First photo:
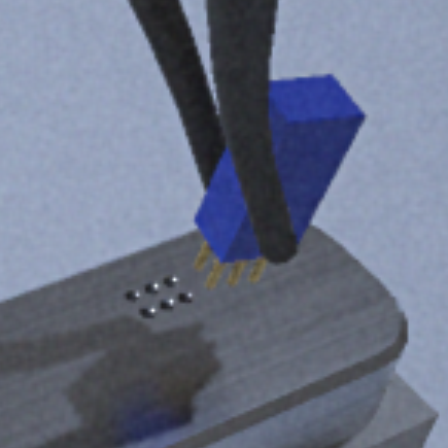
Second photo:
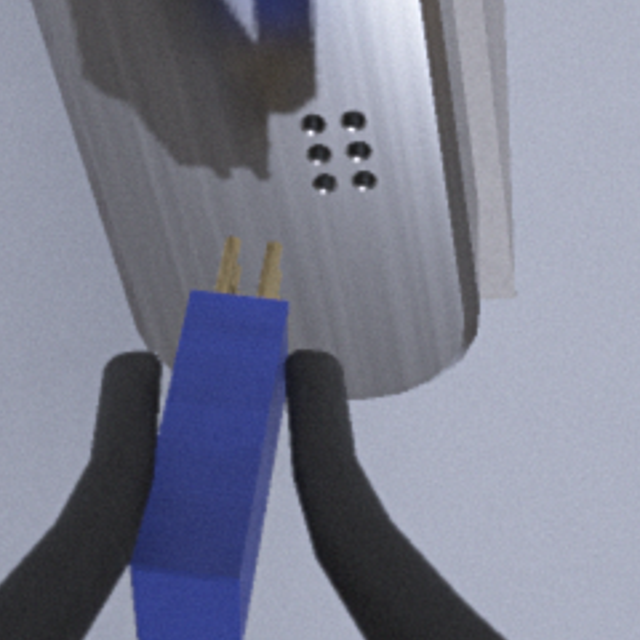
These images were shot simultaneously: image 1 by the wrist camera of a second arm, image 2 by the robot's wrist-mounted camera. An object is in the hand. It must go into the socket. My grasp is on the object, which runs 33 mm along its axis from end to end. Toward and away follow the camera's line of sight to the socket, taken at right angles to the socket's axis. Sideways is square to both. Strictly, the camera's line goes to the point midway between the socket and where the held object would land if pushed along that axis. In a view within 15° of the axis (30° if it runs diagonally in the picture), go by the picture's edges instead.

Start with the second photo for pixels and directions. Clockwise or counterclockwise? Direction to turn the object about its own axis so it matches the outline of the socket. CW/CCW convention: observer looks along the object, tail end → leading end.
Counterclockwise

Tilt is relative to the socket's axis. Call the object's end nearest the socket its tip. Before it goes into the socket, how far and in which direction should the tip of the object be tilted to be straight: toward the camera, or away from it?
4.4° away from the camera

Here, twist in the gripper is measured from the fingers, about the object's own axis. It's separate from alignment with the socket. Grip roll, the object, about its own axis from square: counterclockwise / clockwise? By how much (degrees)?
Counterclockwise, 0.6°

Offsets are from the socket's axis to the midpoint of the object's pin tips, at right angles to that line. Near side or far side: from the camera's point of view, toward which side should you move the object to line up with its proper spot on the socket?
Near side

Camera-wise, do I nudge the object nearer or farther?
nearer

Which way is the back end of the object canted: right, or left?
It's canted left.
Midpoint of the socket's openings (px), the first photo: x=158, y=296
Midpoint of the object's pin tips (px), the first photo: x=225, y=273
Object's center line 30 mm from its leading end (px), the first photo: x=302, y=117
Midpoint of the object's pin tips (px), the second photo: x=253, y=270
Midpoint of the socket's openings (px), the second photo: x=339, y=152
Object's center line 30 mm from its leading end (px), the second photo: x=193, y=574
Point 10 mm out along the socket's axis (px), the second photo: x=334, y=232
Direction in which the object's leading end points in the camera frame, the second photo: [0.16, -0.74, 0.66]
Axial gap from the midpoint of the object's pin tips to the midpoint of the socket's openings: 11 mm
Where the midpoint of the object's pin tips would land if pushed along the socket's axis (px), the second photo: x=262, y=187
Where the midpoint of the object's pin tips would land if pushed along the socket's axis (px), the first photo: x=209, y=324

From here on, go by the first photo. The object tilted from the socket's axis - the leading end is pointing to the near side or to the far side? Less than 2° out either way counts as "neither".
neither
